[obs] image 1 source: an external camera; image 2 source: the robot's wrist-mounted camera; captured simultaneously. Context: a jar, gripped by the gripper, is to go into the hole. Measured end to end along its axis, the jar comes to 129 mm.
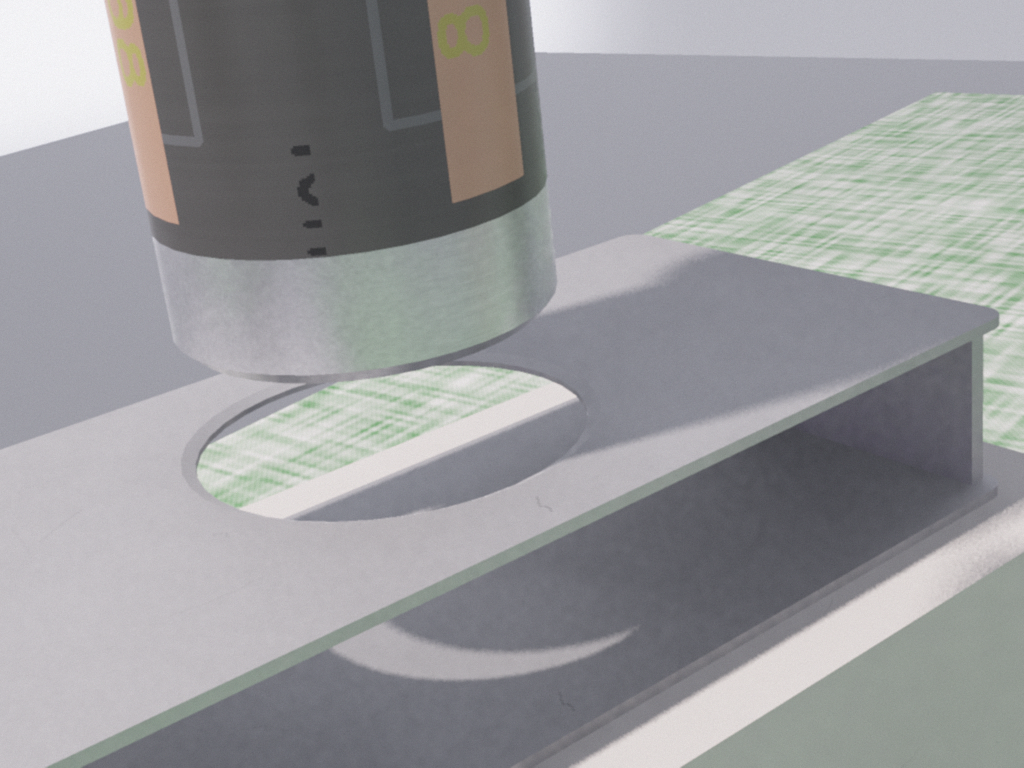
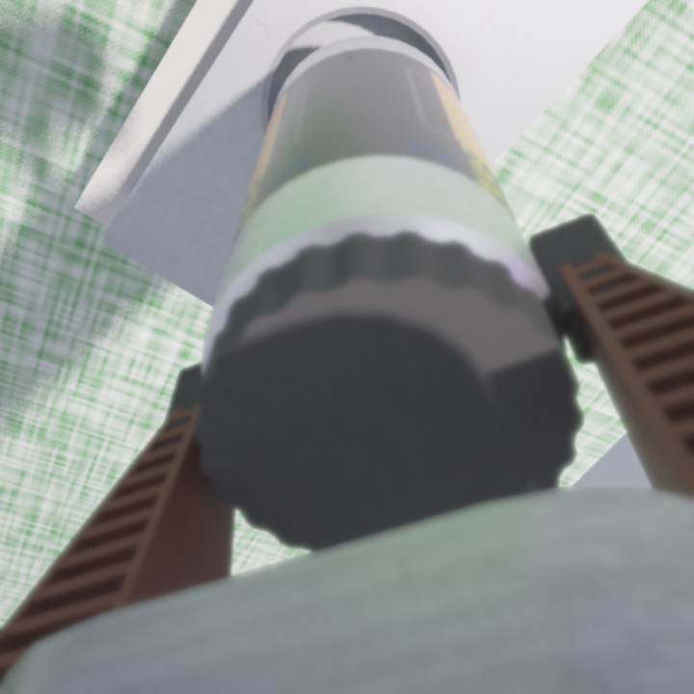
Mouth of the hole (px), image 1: [391, 426]
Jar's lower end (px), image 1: [367, 313]
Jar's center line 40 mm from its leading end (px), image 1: [325, 35]
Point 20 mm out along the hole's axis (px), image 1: [372, 298]
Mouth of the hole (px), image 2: [360, 116]
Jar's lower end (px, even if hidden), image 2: [366, 136]
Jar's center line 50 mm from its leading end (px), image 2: [371, 207]
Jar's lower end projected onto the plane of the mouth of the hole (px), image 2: [364, 117]
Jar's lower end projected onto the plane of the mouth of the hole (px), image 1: [384, 425]
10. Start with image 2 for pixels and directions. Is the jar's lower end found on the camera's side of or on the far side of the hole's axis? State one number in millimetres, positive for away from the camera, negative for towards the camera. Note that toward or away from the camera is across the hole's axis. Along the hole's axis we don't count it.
0
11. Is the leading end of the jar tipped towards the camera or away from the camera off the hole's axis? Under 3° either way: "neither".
neither
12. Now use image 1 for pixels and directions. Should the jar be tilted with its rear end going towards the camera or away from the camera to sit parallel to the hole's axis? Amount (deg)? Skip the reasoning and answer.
Away, 1°
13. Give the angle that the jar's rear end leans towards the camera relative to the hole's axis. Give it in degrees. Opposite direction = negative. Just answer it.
1
